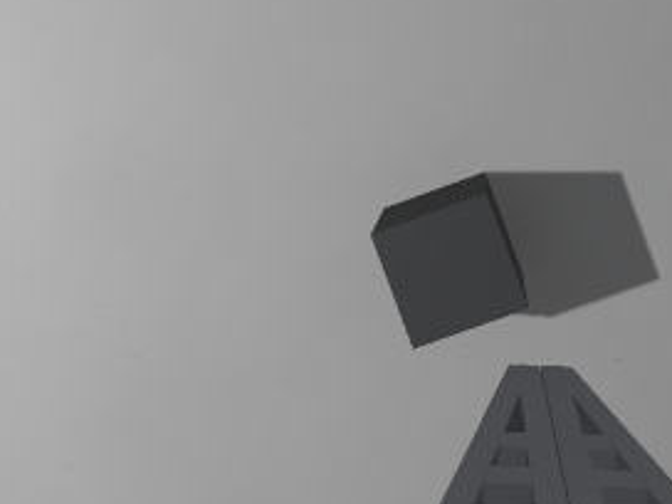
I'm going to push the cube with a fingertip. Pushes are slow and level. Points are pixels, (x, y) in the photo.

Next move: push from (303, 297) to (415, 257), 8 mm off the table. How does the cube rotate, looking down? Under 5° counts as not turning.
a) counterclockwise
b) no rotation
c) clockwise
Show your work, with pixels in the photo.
In the photo, it goes mostly right.
The center of mass is at (451, 254). Projected to the push's height, it's at (452, 245).
The push's line passes through the center of mass.
Pushing right, through the center of mass, slides it with almost no turn.
Answer: b
